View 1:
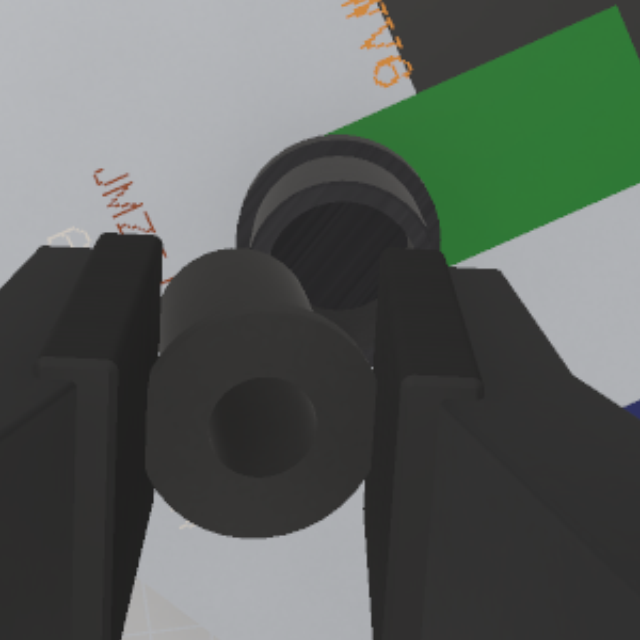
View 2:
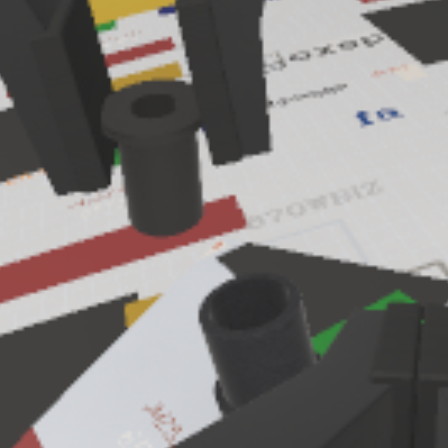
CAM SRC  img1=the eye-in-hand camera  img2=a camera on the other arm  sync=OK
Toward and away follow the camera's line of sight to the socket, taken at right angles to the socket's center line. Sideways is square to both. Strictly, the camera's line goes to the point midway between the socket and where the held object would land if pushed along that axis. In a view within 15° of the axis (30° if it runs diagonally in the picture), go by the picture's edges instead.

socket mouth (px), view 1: (343, 277)
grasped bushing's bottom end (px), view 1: (233, 320)
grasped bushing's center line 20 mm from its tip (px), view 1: (258, 413)
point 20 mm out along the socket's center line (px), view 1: (348, 322)
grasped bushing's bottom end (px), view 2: (166, 212)
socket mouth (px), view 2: (248, 303)
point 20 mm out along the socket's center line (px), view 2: (226, 217)
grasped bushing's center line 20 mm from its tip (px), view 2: (155, 119)
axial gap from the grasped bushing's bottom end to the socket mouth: 23.3 mm
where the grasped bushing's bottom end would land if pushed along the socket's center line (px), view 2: (196, 312)
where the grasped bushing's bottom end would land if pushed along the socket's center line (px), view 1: (243, 269)
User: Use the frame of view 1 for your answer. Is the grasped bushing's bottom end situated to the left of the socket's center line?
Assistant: yes
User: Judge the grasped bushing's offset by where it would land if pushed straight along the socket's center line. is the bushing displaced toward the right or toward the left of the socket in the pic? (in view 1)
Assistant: toward the left
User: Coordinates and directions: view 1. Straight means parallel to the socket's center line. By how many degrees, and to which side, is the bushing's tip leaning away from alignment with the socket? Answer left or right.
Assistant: 8.5 degrees, left
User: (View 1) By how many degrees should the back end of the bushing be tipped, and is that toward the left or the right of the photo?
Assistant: 8.5°, toward the left.
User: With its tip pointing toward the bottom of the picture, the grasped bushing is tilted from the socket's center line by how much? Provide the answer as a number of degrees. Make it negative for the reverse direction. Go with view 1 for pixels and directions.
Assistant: -7.7
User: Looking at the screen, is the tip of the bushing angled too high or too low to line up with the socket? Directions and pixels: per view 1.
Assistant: Too high
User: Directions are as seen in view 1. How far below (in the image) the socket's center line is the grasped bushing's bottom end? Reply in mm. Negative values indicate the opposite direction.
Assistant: -1.0
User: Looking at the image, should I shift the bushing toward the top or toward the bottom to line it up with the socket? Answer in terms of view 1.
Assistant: Shift it toward the bottom of the image.
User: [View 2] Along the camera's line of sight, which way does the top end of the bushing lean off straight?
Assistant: Toward the camera
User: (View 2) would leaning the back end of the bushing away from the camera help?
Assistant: yes
